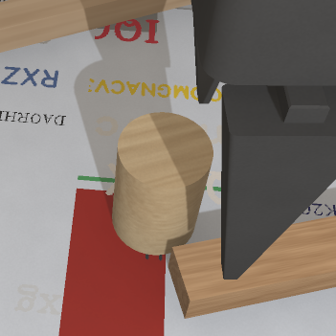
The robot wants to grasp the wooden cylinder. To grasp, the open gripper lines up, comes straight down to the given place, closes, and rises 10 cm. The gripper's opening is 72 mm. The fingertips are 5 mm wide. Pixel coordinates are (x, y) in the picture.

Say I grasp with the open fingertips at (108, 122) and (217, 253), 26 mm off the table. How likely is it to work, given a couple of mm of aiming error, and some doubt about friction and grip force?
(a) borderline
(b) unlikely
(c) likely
c
